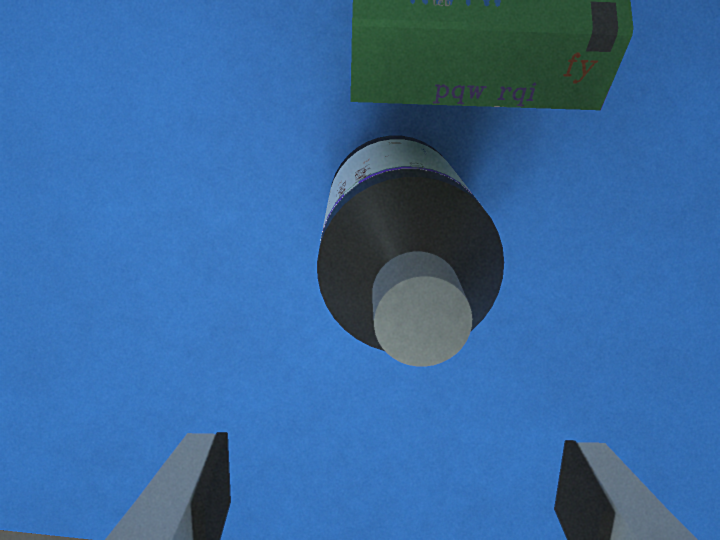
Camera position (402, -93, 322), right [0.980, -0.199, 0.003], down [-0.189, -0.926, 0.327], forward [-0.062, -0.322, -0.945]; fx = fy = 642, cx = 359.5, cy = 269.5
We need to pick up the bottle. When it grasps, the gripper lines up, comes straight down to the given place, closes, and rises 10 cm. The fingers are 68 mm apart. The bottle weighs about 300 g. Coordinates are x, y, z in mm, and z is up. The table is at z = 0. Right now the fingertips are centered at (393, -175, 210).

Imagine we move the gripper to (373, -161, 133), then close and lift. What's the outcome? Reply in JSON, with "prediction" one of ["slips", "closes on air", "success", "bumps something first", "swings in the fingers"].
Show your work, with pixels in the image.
Open fingertips: (203, 289) and (418, 295)
Their height above the table: 133 mm
Way in: a finger hits the bottle at (433, 295).
Answer: {"prediction": "bumps something first"}

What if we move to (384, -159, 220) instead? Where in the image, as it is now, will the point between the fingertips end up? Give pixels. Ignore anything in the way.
(333, 444)

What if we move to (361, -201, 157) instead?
(296, 451)

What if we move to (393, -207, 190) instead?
(413, 525)
